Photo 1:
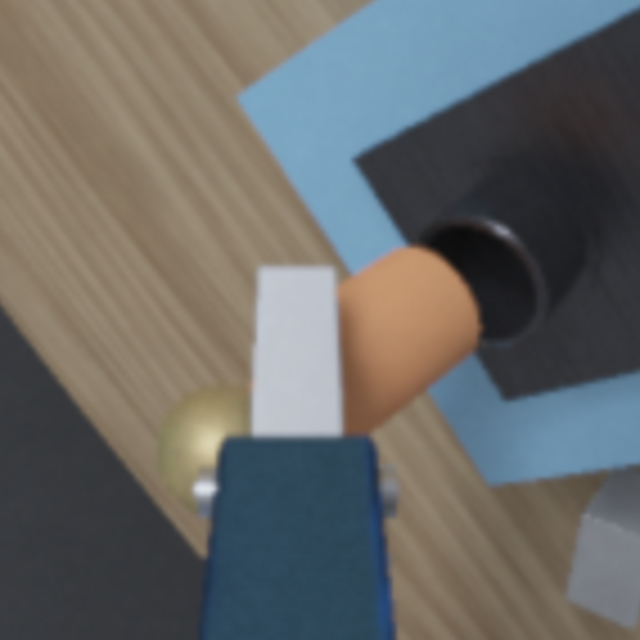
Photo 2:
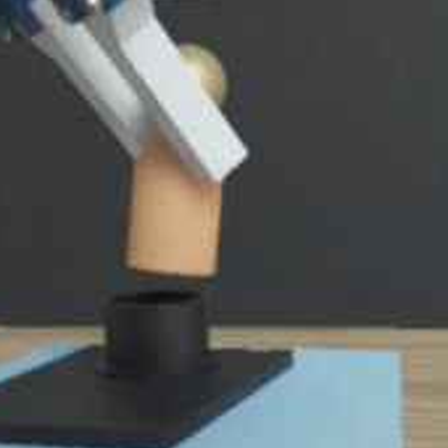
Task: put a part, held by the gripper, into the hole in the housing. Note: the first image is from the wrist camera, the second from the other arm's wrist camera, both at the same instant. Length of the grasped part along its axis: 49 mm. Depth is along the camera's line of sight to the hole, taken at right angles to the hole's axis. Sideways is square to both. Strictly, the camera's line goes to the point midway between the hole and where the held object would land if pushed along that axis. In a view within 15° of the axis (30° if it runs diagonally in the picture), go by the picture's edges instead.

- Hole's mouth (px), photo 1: [477, 284]
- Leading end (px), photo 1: [429, 304]
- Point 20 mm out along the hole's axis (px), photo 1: [405, 361]
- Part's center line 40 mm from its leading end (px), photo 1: [224, 451]
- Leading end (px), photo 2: [169, 270]
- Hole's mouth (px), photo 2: [155, 297]
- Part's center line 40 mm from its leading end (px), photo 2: [186, 86]
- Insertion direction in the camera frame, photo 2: [0.04, 0.99, 0.13]
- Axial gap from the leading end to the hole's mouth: 5 mm
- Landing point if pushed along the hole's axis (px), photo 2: [171, 293]
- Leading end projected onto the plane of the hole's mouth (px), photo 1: [446, 287]
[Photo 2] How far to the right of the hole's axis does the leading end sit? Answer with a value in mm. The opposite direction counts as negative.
3
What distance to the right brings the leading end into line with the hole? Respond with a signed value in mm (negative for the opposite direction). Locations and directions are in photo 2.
-3
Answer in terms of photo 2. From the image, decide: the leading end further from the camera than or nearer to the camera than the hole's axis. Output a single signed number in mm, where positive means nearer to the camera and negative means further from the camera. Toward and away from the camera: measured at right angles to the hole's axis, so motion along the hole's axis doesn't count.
-5
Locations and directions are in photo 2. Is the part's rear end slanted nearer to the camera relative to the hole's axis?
No
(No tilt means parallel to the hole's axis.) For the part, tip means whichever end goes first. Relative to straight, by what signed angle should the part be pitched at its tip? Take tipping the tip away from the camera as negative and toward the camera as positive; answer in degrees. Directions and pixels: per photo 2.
-3°
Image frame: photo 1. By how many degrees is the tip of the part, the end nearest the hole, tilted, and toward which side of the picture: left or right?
8° to the right
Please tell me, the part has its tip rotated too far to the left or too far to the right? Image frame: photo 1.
Too far to the right.
